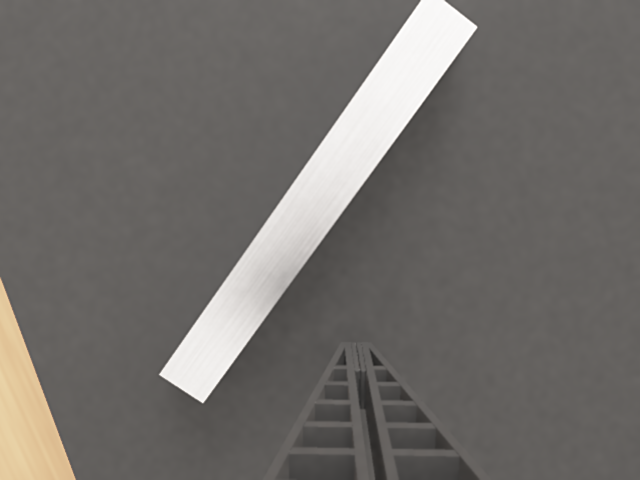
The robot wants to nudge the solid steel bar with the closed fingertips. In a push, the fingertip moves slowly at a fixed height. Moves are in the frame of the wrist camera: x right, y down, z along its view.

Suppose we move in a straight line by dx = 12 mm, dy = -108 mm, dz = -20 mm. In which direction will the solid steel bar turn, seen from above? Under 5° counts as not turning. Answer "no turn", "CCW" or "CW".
CCW
